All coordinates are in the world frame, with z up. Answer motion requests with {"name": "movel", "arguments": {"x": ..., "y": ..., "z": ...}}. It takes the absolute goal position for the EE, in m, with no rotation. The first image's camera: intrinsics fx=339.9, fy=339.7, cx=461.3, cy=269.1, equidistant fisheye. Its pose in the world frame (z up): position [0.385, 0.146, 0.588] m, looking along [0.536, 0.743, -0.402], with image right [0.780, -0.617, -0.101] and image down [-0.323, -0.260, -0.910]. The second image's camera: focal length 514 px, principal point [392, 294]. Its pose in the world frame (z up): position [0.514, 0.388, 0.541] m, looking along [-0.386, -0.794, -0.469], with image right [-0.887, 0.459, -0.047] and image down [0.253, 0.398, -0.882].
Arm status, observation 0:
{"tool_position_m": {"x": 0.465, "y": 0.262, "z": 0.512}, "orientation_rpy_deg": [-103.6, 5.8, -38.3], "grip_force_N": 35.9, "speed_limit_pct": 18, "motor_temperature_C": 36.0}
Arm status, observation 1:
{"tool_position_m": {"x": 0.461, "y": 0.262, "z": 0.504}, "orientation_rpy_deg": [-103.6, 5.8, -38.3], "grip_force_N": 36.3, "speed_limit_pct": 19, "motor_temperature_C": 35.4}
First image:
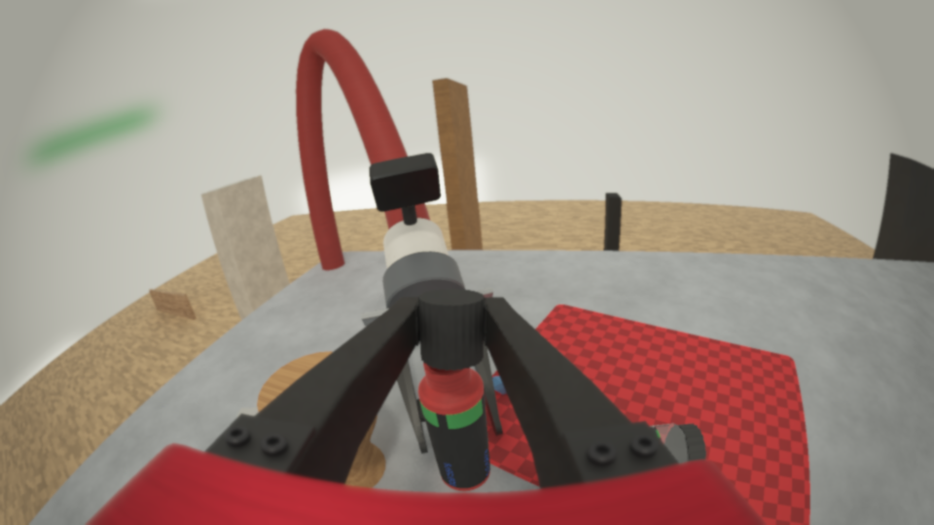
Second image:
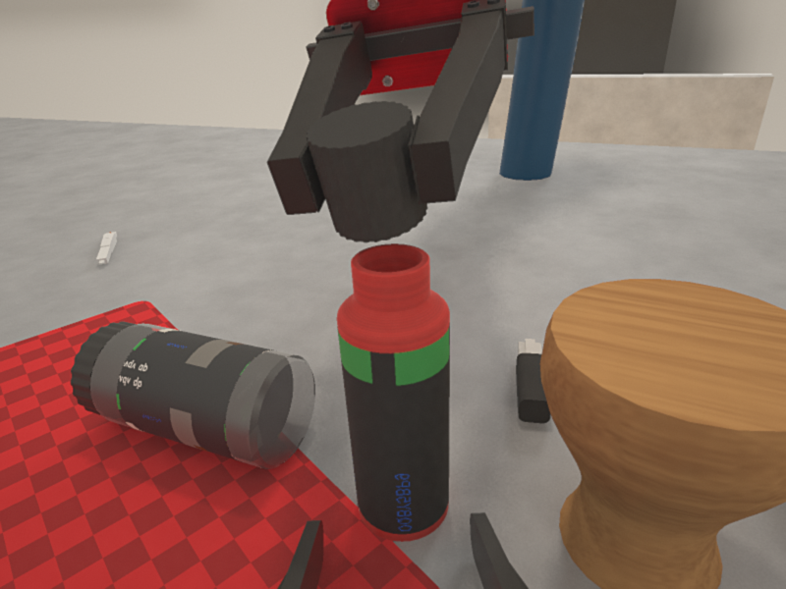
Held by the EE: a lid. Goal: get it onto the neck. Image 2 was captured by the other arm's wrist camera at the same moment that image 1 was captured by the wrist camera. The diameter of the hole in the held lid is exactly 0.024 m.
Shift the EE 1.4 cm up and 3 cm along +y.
{"name": "movel", "arguments": {"x": 0.461, "y": 0.292, "z": 0.518}}

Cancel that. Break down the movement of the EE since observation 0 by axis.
{"x": -0.004, "y": 0.000, "z": -0.008}

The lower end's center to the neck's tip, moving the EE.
{"name": "movel", "arguments": {"x": 0.463, "y": 0.272, "z": 0.494}}
